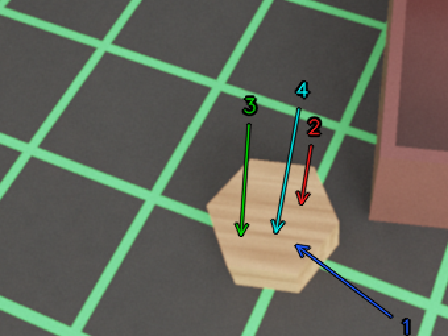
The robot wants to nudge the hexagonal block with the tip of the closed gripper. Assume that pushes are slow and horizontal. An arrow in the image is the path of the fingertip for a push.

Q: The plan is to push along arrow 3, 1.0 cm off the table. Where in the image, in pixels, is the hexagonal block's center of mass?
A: [274, 226]

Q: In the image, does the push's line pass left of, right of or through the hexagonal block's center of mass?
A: Left of it

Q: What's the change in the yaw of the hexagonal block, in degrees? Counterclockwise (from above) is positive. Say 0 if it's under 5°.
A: 35
